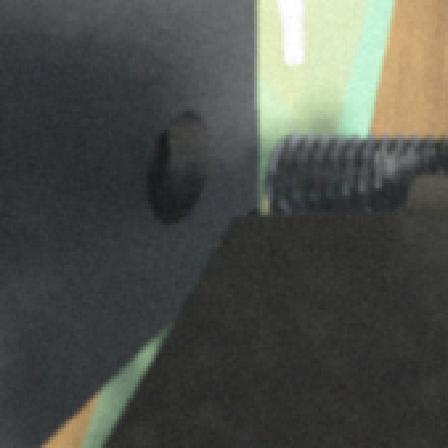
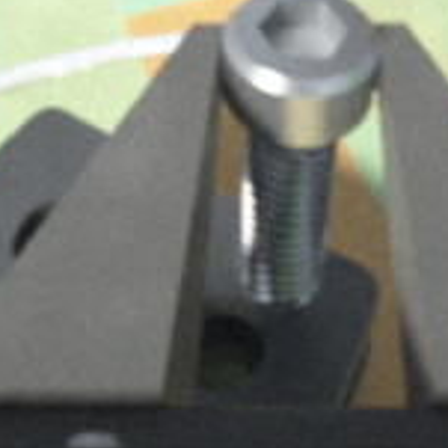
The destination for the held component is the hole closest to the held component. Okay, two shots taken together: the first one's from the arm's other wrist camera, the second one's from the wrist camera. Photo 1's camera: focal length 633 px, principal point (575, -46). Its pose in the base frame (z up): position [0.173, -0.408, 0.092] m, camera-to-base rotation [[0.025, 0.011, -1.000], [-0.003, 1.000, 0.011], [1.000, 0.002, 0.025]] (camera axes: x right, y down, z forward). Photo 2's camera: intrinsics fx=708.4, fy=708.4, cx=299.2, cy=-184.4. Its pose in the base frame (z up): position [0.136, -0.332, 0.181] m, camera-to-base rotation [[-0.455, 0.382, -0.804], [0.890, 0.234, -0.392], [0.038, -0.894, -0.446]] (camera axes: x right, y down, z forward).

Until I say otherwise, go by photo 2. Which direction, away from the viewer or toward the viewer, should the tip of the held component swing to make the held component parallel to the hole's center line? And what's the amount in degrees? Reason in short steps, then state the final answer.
Tip at (279, 270)
50 mm back along its center line: (298, 70)
If it were straight, that would be at (287, 78)
The difference has a component of 8.3 px away from the viewer
At about 4.87 px/mm, that's 8.3 / 4.87 = 1.7 mm
Its tail end leans asin(1.7 / 50) = 2° that way, so its tip points toward the viewer
Answer: 2° away
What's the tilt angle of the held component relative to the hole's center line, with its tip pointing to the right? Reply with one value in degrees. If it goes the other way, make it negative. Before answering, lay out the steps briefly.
Tip at (279, 270)
50 mm back along its center line: (298, 70)
If it were straight, that would be at (287, 78)
The difference has a component of 11.5 px to the right
At about 6.28 px/mm, that's 11.5 / 6.28 = 1.8 mm
Its tail end leans asin(1.8 / 50) = 2° that way, so its tip points to the left
Answer: -2
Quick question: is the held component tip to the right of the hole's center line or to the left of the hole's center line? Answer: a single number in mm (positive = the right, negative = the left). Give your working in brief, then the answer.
Tip at (279, 270), hole at (222, 340)
Gap along the axis ≈ 10.5 mm
Pushed straight in, it lands at (278, 303)
Its miss has a component of 55.6 px to the right
Scale that way ≈ 5.24 px/mm
Offset = 55.6 / 5.24 = 10.6 mm
Answer: 10.6
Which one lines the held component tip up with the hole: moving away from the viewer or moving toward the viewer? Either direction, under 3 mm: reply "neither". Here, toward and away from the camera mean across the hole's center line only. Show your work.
Photo 2: tip at (279, 270), hole at (222, 340)
Photo 1: tip at (280, 180), hole at (182, 166)
Let g be the gap along the axis, d the offset away from photo 2's camera, and s the offset to the right in photo 2
s ≈ 10.6 mm
In photo 2 it looks 9.7 mm out along the axis: 0.45 g + 0.89 d - 0.06 s = 9.7
In photo 1 it looks 15.0 mm out along the axis: 0.87 g + 0.32 d + 0.37 s = 15.0
Solving: g = 10.4 mm, d = 6.4 mm
Answer: Toward
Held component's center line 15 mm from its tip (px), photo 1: (369, 179)
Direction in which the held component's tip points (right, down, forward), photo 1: [-1.00, -0.02, -0.07]
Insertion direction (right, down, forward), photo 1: [-1.00, 0.00, -0.03]
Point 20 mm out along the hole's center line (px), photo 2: (220, 275)
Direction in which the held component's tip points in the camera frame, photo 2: [-0.07, 0.91, 0.41]
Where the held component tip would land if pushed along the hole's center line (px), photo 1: (219, 180)
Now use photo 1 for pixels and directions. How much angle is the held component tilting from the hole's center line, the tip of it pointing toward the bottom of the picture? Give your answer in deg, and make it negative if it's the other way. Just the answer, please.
0
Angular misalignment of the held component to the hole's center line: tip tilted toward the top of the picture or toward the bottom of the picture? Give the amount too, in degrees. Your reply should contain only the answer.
0°
